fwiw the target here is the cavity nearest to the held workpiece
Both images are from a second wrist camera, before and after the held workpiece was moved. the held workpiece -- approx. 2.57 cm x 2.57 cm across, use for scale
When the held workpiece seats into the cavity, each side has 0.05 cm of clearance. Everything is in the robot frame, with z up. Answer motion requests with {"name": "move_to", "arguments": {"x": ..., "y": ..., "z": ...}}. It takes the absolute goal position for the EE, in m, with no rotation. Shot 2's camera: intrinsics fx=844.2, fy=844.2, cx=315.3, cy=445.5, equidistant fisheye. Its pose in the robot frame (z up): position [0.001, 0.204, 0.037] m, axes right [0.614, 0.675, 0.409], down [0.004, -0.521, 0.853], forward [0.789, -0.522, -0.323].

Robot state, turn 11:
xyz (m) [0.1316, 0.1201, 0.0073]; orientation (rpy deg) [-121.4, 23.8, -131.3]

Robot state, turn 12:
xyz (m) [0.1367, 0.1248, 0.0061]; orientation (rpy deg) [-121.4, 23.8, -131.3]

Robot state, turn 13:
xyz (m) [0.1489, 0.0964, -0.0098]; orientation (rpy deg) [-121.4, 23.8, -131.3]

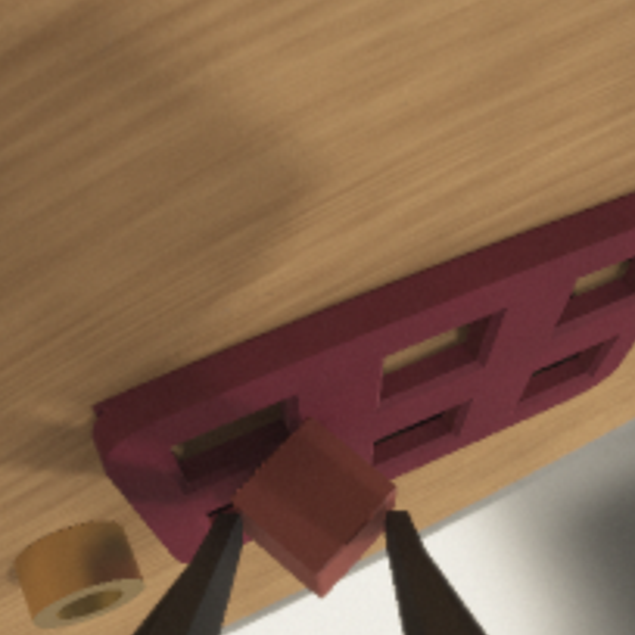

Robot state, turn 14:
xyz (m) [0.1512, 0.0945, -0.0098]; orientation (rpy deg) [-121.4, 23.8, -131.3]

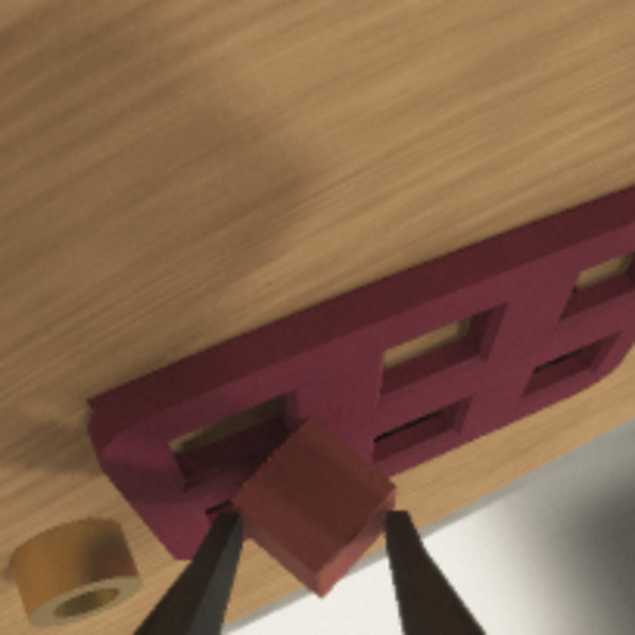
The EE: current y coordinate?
0.0945 m
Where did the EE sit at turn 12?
[0.1367, 0.1248, 0.0061]
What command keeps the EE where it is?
{"name": "move_to", "arguments": {"x": 0.1512, "y": 0.0945, "z": -0.0098}}
